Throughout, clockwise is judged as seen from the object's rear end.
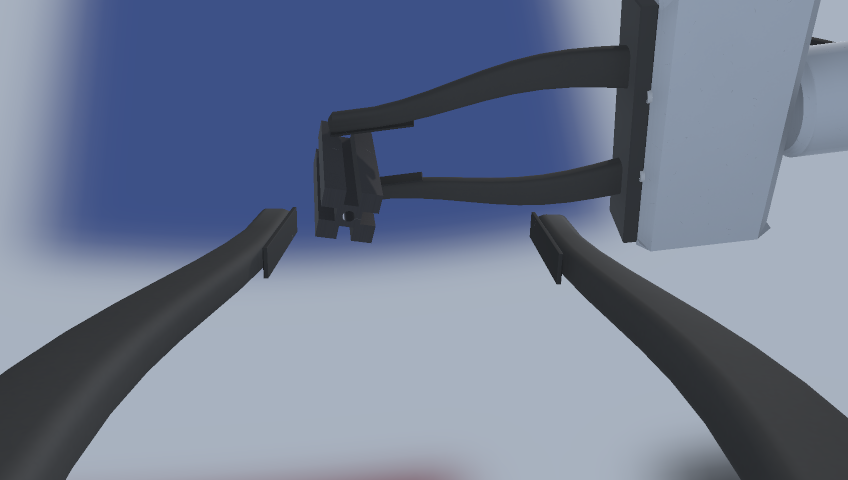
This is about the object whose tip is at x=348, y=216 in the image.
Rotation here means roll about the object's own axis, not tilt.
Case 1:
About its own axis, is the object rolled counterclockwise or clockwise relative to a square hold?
Counterclockwise
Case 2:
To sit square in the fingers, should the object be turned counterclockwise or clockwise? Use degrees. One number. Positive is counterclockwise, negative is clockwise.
-22.0
